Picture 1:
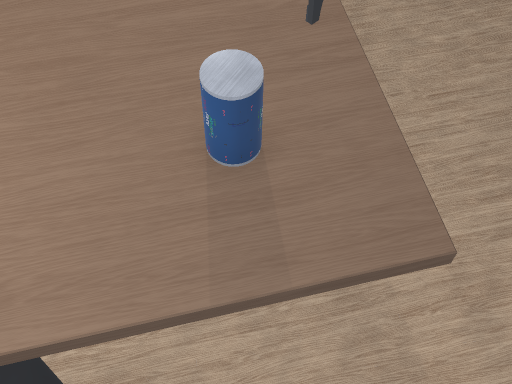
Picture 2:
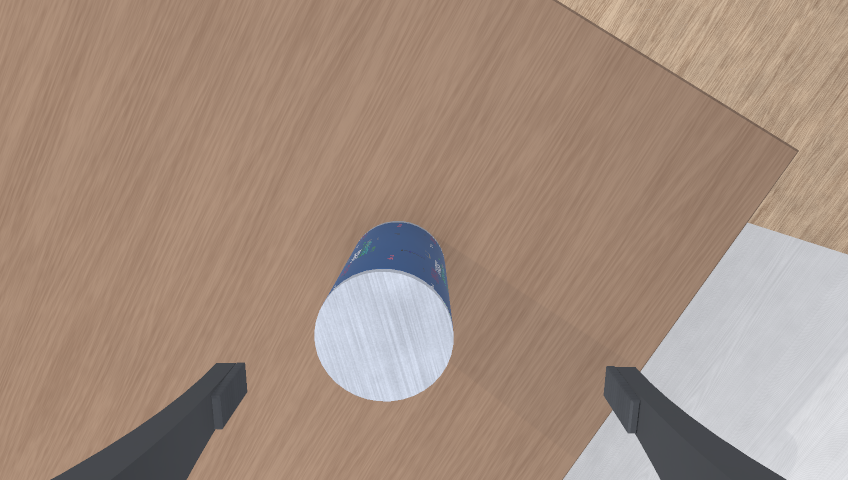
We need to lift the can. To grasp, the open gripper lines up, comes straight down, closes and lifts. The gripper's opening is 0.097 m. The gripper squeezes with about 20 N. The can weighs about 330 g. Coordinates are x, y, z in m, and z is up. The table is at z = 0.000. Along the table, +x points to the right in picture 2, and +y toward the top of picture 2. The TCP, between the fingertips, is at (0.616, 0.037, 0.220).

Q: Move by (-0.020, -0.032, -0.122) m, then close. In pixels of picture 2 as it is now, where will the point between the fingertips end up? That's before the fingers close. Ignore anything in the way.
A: (387, 319)

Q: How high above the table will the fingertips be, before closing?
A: 0.099 m

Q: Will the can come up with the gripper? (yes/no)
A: yes
